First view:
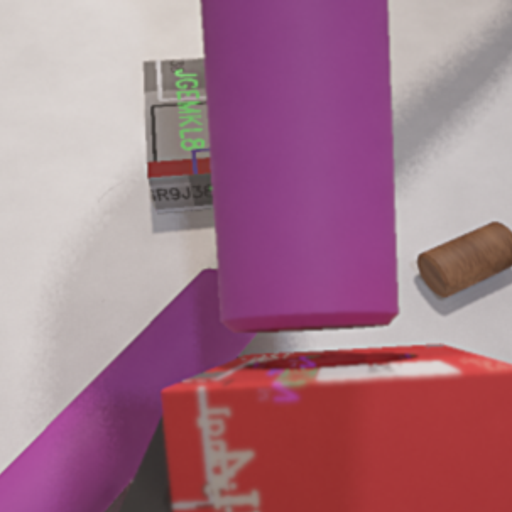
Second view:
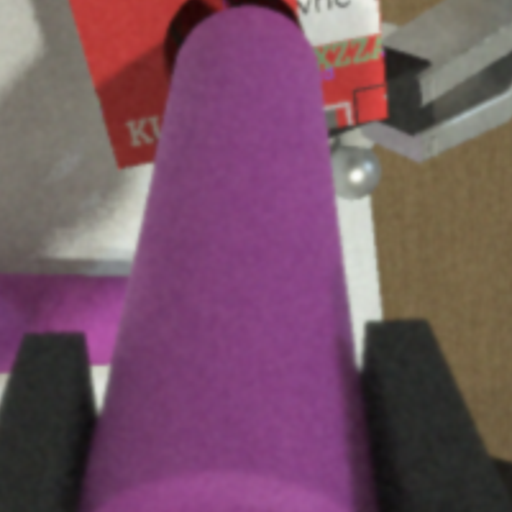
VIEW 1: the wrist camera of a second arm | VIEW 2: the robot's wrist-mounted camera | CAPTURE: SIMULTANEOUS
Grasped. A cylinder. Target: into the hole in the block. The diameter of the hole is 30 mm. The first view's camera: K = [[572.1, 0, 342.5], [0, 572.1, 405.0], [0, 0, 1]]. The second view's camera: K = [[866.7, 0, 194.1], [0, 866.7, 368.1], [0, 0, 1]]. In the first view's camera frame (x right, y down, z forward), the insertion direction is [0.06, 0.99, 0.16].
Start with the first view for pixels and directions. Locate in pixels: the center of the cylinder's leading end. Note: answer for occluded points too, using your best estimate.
(311, 329)

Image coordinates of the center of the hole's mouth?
(331, 360)

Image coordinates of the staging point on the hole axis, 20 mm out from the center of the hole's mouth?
(323, 240)

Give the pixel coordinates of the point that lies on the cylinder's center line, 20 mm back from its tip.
(305, 205)

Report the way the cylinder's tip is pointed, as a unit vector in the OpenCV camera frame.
[0.04, 0.99, 0.10]

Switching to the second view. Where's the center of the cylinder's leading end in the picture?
(246, 78)

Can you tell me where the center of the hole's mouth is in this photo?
(234, 56)

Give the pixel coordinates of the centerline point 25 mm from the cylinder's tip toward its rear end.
(244, 129)

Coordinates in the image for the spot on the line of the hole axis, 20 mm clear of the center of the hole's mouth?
(237, 94)

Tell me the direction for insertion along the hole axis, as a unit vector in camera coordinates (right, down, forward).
[0.01, -0.64, 0.77]

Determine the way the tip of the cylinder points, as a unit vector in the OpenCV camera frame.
[0.06, -0.63, 0.77]

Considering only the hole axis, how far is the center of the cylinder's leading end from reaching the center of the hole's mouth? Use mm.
6 mm

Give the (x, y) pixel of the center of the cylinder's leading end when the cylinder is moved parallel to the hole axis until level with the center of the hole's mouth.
(245, 68)

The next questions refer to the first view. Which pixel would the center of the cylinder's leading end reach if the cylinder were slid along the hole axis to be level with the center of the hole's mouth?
(313, 362)

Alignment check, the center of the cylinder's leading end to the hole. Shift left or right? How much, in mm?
3 mm right

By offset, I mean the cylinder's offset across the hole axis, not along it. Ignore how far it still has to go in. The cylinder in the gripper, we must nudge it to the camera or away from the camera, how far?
Away from the camera, 2 mm.

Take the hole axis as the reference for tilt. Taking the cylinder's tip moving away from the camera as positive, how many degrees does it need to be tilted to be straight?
3.2°

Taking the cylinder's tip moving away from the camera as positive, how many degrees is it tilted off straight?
-3.2°

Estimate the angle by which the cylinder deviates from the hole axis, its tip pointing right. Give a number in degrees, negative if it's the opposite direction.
-0.8

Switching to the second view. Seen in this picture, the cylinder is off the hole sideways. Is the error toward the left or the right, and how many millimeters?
Toward the right, 2 mm

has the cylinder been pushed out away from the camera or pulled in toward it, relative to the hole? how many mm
pushed out away from the camera, 3 mm

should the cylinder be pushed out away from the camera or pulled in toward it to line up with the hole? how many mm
pulled in toward the camera, 3 mm
